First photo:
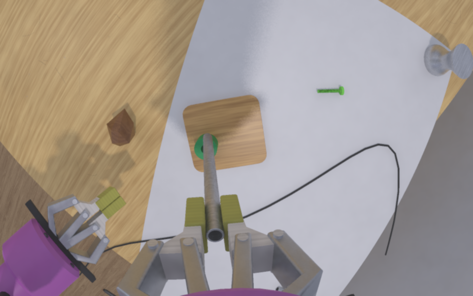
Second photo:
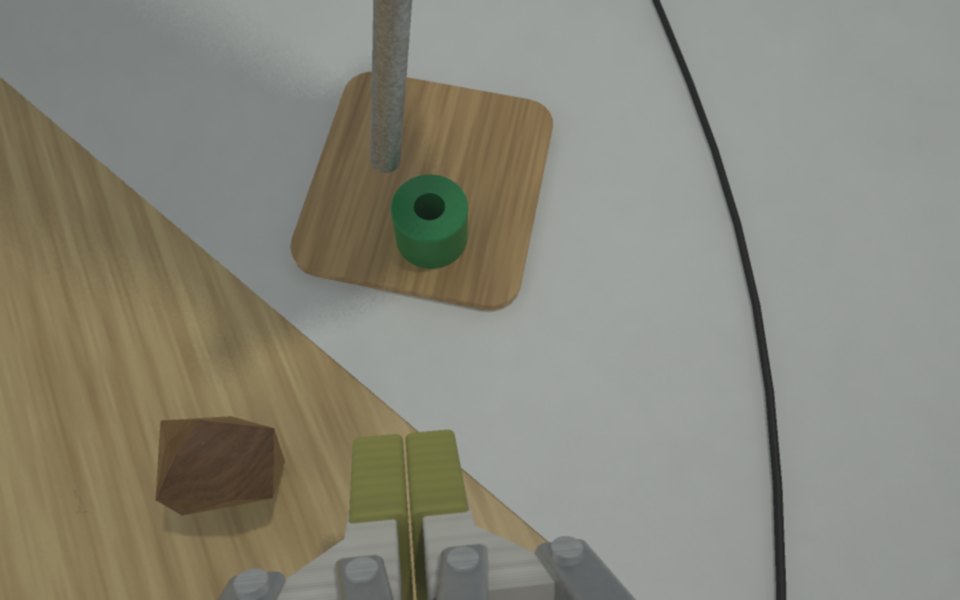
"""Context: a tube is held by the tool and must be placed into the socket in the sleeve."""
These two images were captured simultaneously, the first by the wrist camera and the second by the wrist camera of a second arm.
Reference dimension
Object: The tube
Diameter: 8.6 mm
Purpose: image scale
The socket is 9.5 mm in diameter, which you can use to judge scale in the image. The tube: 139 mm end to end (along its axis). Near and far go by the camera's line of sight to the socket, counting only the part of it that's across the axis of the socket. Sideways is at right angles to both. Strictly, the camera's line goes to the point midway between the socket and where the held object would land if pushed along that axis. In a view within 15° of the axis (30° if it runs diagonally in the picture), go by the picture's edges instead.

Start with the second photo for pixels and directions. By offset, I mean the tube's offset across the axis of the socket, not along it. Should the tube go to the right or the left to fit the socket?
It should go to the right.
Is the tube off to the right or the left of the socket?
It's off to the left.
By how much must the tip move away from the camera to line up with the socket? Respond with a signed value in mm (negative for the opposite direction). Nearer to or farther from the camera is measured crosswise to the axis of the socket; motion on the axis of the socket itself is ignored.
-10.6
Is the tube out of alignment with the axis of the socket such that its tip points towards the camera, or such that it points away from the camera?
Towards
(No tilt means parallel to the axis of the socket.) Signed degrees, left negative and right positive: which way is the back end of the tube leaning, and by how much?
+7°
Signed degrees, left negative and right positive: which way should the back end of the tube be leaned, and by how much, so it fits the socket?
-7°
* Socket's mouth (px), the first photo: (205, 149)
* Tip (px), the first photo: (207, 137)
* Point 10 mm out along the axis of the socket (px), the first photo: (204, 152)
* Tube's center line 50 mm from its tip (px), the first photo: (209, 158)
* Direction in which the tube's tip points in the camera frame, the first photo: [-0.13, -0.36, 0.92]
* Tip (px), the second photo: (385, 160)
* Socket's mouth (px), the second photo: (429, 206)
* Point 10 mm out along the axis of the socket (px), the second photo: (428, 188)
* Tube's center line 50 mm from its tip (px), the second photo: (391, 22)
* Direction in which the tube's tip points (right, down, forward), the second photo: [-0.14, 0.46, 0.87]
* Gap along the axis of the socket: 10.6 mm
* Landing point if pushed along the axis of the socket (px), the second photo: (388, 180)
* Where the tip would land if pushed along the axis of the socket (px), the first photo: (208, 134)
